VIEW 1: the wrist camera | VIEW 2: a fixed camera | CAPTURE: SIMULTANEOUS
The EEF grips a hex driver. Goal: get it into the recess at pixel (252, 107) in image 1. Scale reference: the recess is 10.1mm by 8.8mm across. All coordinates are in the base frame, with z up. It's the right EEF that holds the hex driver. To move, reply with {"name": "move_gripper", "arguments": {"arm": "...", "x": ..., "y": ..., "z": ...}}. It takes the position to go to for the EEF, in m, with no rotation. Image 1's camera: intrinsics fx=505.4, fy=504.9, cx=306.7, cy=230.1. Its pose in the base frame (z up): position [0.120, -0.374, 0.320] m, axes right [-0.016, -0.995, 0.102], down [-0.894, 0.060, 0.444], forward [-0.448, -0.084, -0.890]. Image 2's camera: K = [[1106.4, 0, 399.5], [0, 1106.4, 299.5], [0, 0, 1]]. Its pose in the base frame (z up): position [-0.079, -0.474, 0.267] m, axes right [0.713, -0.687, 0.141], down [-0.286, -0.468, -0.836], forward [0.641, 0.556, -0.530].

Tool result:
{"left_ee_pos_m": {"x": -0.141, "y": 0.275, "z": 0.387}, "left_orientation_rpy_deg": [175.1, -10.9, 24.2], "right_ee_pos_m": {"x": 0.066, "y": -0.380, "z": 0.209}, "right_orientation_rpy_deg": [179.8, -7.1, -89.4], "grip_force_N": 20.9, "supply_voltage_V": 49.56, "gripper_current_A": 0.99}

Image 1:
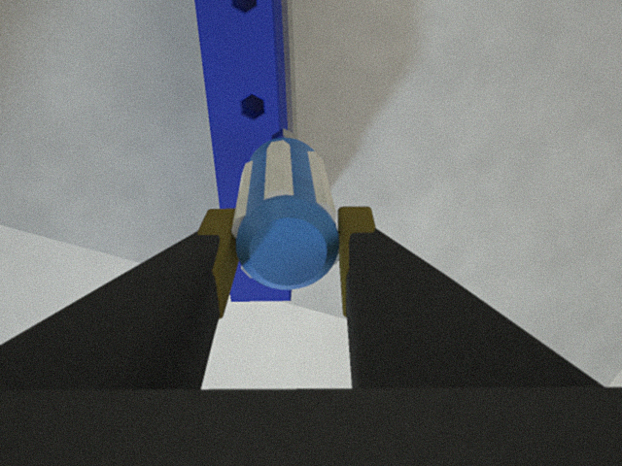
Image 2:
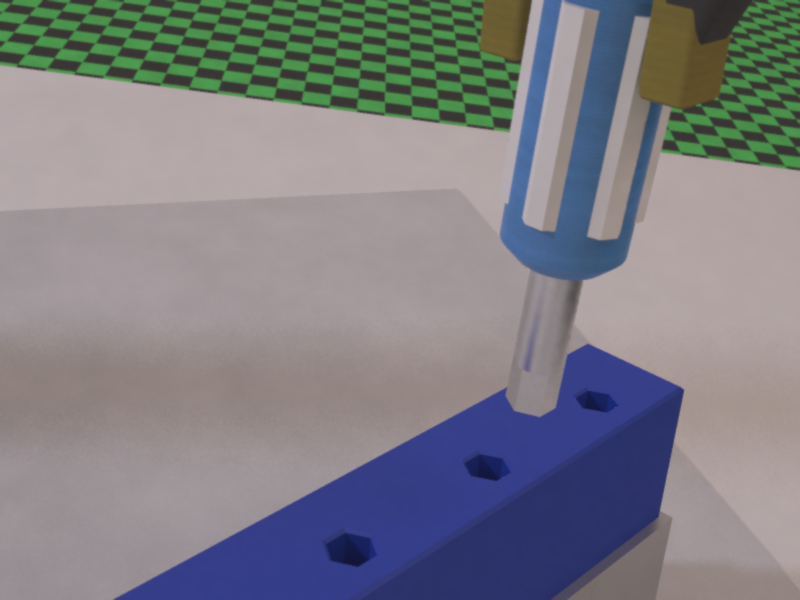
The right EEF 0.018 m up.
{"name": "move_gripper", "arguments": {"arm": "right", "x": 0.066, "y": -0.380, "z": 0.227}}
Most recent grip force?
20.9 N
